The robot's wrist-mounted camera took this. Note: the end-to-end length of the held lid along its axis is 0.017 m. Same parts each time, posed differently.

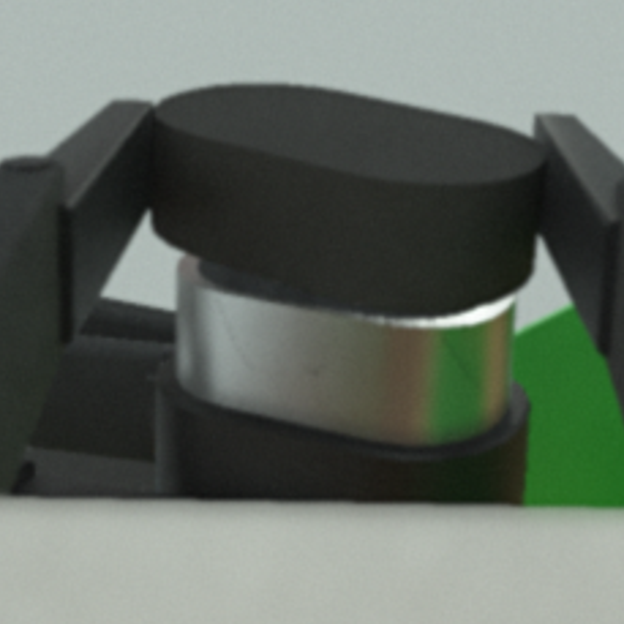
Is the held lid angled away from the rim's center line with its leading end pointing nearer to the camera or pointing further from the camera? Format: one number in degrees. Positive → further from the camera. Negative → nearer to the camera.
+2
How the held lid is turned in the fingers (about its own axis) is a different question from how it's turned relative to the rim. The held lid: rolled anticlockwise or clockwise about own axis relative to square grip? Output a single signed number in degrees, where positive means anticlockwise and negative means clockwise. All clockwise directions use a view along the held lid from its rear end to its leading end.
-31
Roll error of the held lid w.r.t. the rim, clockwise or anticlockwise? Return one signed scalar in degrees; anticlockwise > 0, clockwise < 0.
-7
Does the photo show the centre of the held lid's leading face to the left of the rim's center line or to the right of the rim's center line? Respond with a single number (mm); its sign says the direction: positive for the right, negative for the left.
-1.0
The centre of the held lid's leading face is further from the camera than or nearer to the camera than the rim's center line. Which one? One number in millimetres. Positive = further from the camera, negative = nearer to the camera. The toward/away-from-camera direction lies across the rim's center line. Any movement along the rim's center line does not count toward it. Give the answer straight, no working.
-2.4

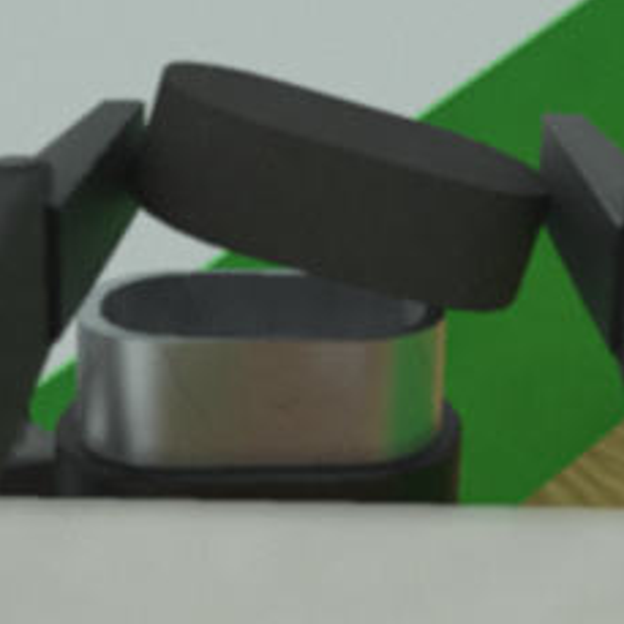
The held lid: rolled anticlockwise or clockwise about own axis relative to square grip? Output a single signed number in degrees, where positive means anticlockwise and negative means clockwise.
+5
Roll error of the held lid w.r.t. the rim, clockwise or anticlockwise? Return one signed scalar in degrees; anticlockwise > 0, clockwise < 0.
+1
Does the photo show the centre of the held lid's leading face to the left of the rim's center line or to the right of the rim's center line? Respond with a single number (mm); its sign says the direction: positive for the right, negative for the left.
+8.1
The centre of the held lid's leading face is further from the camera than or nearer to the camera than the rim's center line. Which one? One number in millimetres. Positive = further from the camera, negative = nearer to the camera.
+5.6

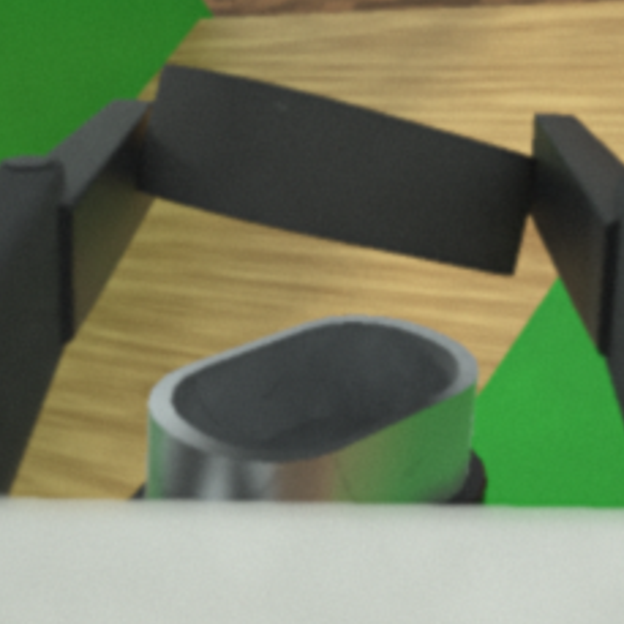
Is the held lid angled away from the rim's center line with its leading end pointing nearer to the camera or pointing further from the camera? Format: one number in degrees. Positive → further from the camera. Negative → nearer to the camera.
-18
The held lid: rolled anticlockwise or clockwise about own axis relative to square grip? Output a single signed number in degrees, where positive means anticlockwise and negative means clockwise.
+33
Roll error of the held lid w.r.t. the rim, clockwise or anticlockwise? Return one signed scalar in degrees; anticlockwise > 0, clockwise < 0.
-16
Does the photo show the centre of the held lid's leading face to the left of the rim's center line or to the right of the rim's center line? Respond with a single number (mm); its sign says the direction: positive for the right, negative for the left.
-0.4
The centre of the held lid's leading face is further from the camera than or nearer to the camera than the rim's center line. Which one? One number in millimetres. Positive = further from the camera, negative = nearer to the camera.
+5.8

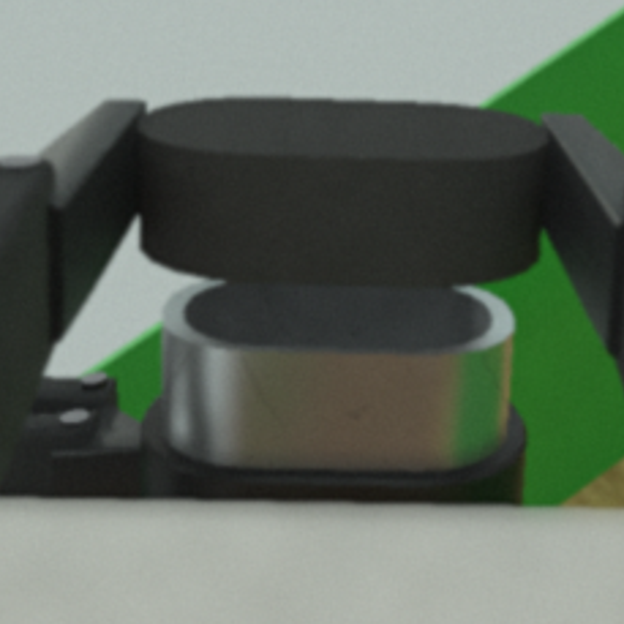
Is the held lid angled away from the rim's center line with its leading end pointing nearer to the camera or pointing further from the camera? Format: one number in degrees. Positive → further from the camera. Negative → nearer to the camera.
0
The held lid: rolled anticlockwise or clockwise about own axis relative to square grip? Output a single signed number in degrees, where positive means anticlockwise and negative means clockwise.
0
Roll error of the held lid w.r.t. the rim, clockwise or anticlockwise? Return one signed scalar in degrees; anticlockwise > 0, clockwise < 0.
0
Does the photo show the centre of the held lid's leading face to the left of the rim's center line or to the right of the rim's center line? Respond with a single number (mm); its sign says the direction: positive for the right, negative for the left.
0.0
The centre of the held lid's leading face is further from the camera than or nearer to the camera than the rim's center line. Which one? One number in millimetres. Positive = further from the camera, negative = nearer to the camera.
0.0

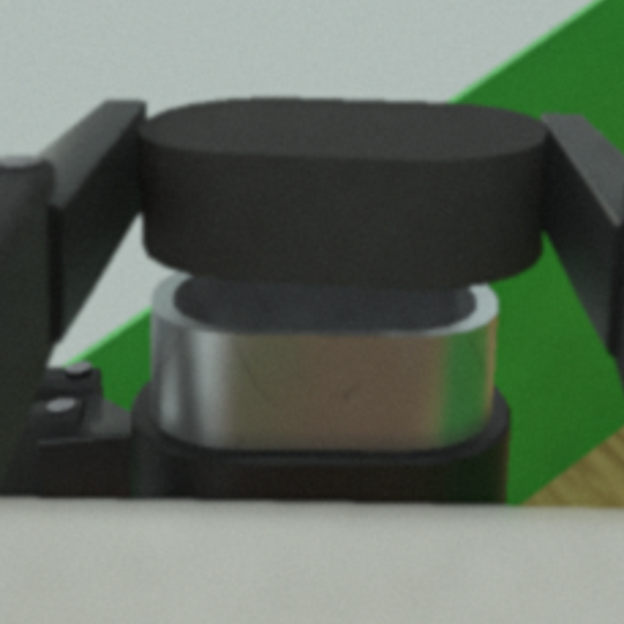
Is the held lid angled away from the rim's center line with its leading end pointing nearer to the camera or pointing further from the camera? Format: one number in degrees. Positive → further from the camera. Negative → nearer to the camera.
0
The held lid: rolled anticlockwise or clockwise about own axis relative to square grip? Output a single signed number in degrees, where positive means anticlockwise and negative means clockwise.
-10
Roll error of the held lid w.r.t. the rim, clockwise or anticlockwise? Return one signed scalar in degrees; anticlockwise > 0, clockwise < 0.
-12
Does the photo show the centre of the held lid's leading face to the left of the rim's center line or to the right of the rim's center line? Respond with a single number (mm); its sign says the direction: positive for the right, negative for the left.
+2.2
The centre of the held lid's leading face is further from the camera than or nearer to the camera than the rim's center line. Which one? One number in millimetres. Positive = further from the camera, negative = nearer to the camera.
-3.2

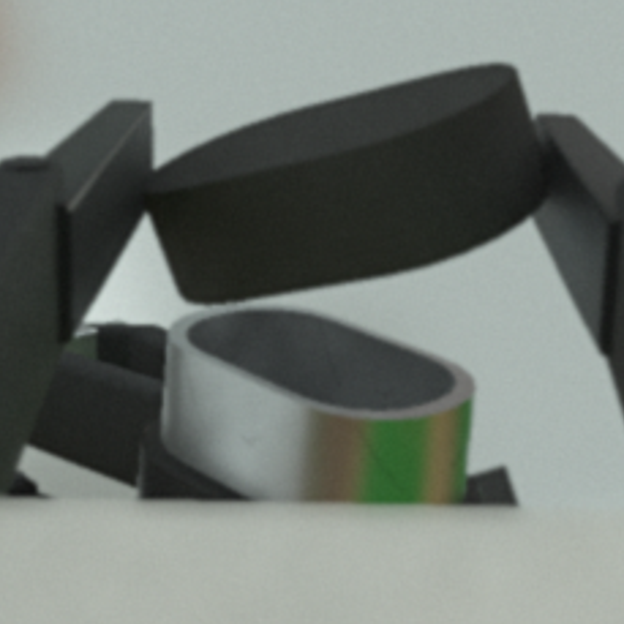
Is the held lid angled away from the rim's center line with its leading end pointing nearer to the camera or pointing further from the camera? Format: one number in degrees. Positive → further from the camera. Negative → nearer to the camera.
+2
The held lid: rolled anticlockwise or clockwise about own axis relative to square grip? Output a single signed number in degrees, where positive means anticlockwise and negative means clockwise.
-25
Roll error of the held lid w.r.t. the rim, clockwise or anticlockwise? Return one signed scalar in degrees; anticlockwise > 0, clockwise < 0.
+18
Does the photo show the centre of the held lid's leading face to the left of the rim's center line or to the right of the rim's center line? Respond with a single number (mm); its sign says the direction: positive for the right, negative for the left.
+4.8
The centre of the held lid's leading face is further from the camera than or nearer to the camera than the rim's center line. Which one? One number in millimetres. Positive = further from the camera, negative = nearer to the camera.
-5.0

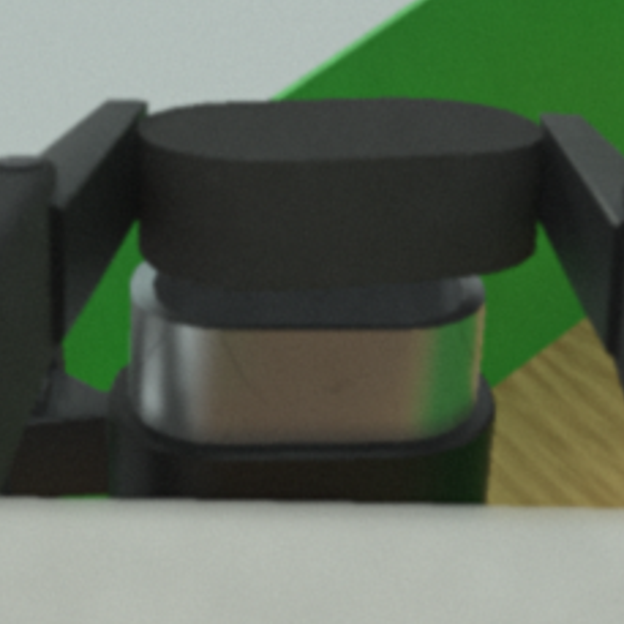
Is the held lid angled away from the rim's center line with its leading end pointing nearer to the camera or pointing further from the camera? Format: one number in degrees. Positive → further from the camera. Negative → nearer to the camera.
-4
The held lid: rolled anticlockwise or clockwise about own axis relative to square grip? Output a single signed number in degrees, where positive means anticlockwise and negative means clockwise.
+16
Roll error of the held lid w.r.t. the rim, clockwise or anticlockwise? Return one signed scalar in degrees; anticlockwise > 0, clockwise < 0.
+10
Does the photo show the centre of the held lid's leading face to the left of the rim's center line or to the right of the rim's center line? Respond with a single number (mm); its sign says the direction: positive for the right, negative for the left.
+3.9
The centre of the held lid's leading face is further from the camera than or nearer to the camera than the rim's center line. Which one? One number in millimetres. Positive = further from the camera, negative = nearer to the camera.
+0.4

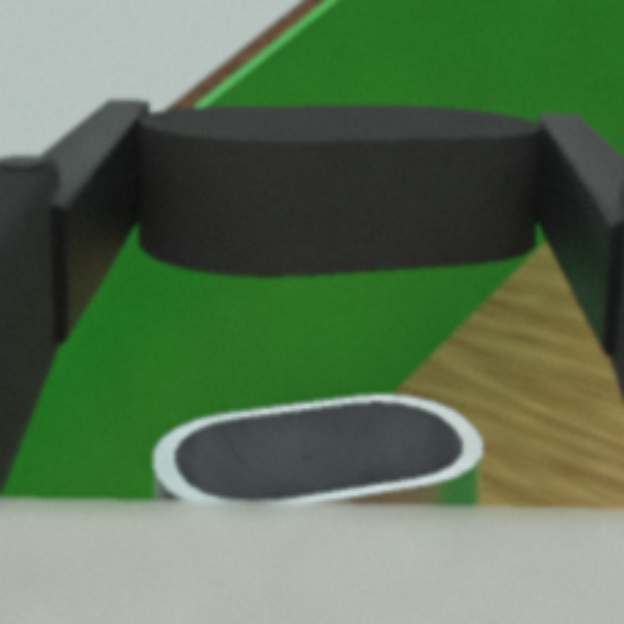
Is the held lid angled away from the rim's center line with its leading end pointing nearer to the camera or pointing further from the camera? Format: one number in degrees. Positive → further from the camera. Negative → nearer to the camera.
-5
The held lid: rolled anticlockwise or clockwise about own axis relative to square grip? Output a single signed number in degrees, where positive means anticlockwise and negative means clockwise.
+21
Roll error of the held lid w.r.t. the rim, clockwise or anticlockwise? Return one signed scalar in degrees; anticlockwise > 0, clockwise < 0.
+2
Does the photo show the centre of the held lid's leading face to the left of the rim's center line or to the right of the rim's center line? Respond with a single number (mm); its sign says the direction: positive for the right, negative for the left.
+1.9
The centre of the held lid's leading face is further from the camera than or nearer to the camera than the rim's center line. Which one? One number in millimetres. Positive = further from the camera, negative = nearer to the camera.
-6.0
